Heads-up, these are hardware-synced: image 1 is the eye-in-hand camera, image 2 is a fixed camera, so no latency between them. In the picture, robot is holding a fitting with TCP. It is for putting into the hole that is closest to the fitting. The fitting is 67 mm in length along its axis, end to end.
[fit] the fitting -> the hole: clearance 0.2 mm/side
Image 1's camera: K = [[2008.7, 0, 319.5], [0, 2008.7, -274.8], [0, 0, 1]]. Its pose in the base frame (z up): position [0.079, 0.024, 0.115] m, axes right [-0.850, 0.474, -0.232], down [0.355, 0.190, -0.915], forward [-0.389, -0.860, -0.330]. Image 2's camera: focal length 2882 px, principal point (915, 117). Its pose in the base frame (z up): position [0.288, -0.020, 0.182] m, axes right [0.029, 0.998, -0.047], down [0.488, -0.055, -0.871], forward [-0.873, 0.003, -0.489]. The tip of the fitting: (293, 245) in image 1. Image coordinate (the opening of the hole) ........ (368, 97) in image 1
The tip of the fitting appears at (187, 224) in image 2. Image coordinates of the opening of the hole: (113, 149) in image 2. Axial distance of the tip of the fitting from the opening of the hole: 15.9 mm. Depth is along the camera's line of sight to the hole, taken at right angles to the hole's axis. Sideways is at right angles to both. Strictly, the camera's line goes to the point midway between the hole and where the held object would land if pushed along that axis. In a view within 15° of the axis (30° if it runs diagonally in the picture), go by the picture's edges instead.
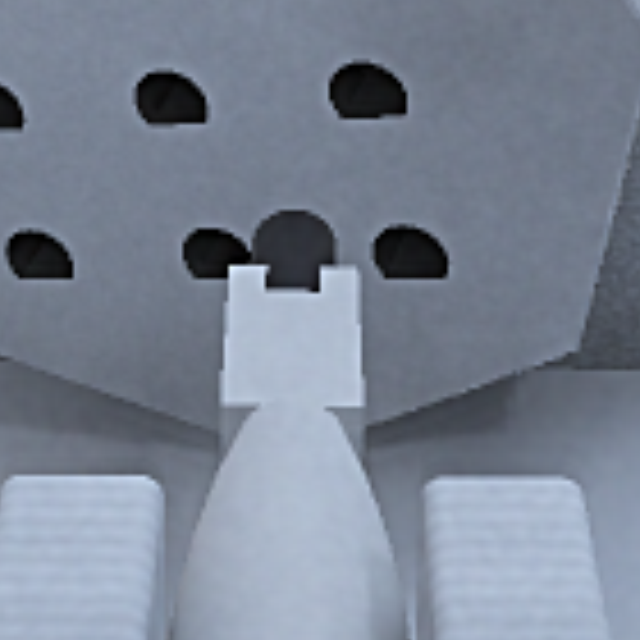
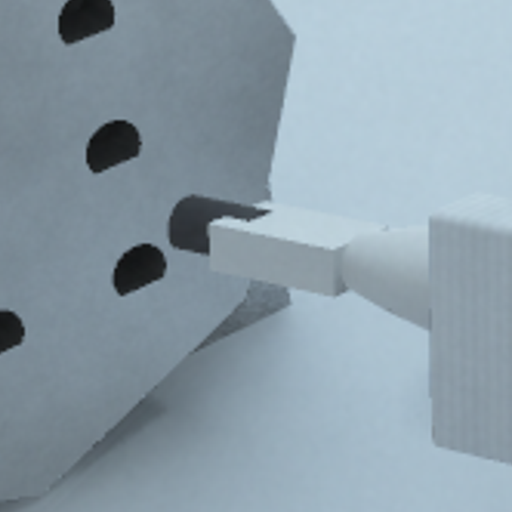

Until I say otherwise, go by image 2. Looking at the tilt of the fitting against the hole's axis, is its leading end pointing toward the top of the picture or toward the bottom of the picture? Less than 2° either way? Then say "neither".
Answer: down
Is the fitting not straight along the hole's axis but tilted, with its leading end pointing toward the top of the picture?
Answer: no
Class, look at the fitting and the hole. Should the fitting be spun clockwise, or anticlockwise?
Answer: anticlockwise
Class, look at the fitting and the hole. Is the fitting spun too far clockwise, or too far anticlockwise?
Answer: clockwise
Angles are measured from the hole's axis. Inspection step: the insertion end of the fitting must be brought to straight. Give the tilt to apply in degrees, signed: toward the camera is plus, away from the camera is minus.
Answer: -10°
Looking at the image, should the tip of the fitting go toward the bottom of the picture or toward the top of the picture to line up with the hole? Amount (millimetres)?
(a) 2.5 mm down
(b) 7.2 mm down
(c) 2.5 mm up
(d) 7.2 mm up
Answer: c
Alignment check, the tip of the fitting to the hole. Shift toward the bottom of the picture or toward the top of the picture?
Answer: up
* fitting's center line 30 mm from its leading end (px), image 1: (290, 531)
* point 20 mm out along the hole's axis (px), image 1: (287, 256)
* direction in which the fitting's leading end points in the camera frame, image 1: [-0.01, -0.30, 0.95]
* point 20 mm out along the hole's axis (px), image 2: (218, 214)
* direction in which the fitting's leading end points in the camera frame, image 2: [-0.89, -0.15, 0.43]
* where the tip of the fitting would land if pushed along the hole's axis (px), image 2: (105, 172)
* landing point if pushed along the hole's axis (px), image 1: (356, 120)
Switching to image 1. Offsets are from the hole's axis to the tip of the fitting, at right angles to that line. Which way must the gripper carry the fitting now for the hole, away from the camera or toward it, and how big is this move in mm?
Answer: Toward the camera, 2.6 mm.
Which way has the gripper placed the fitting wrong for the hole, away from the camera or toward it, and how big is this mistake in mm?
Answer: Away from the camera, 2.6 mm.
